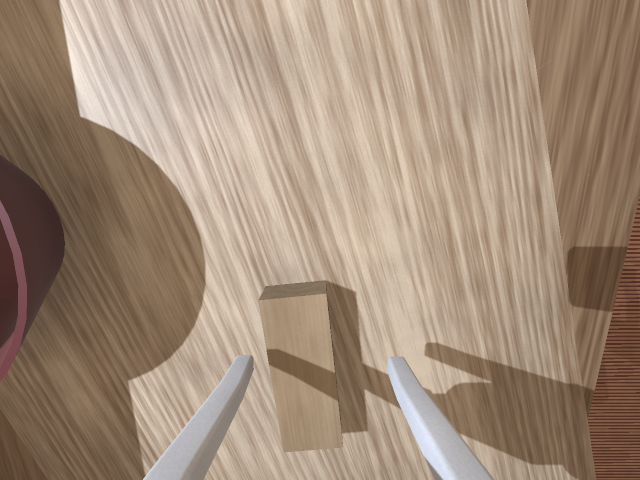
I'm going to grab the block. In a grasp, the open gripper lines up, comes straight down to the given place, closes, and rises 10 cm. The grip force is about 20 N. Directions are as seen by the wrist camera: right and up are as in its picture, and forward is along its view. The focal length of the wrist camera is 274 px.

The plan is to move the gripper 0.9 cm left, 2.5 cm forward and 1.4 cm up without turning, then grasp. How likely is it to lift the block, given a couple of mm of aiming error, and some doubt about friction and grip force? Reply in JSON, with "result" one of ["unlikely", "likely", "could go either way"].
{"result": "likely"}

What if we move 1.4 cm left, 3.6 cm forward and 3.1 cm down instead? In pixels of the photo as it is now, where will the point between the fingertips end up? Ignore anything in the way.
(298, 387)

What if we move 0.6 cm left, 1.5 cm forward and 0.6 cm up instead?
(309, 341)
